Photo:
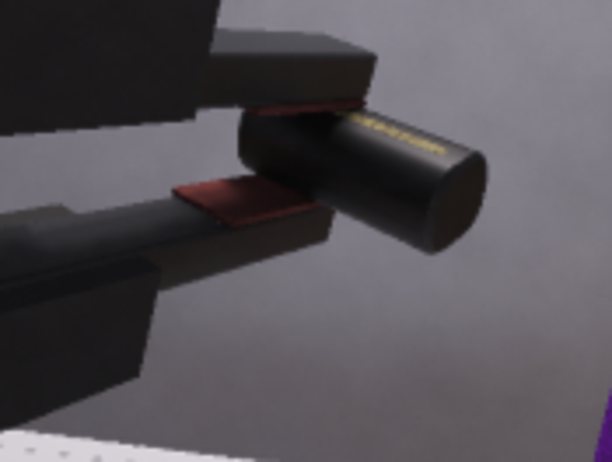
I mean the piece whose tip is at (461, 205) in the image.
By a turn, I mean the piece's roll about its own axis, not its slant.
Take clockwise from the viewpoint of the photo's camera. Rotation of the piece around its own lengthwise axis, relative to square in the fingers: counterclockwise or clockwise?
counterclockwise

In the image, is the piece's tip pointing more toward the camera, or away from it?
toward
